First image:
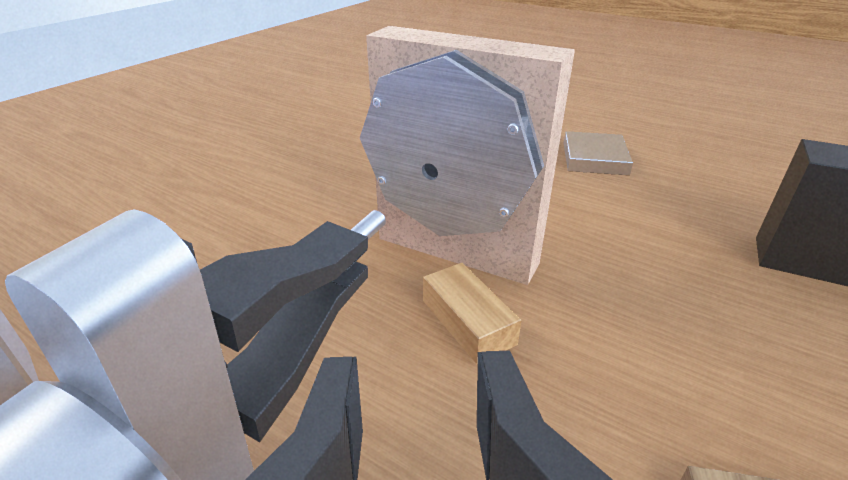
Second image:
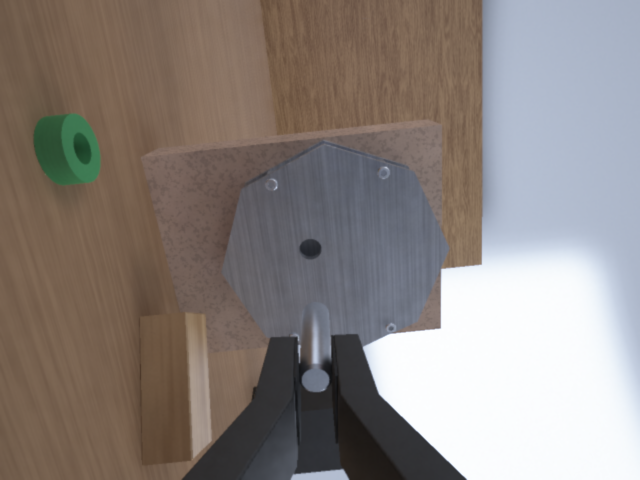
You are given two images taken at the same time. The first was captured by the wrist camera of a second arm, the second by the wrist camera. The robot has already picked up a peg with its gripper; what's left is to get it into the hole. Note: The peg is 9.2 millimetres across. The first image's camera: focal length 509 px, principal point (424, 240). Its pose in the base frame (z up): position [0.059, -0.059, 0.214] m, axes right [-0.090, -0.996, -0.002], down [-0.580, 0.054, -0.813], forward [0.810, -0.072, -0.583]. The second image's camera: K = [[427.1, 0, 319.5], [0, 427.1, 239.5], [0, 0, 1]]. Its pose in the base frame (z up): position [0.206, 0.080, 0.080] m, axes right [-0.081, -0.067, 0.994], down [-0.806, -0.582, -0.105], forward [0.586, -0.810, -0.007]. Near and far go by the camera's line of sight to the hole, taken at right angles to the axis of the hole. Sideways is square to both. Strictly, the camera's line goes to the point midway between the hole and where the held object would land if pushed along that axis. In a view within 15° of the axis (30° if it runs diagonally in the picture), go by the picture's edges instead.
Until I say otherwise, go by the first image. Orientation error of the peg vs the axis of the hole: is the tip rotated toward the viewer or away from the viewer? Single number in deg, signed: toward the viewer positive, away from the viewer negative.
+2
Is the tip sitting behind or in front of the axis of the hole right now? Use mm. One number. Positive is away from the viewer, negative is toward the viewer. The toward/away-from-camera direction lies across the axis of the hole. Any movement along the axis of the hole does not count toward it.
-1
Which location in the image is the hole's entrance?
(429, 171)
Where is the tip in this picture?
(379, 217)
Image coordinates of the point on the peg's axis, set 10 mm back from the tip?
(367, 227)
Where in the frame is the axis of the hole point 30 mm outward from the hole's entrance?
(404, 195)
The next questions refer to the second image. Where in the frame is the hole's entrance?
(310, 249)
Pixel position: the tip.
(315, 312)
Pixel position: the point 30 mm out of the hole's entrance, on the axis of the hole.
(311, 277)
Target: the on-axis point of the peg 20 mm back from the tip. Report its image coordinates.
(315, 345)
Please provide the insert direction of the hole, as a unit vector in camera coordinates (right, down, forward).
[-0.03, -0.36, 0.93]
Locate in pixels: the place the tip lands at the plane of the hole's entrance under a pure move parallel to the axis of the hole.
(312, 249)
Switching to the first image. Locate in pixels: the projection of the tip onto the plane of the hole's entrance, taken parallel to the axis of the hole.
(430, 170)
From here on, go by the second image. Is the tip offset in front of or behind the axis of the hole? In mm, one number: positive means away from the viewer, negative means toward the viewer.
0
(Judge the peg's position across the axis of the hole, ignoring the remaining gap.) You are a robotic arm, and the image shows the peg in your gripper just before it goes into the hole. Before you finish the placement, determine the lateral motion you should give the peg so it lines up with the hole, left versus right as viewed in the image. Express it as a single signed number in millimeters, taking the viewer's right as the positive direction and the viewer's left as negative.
-1 mm
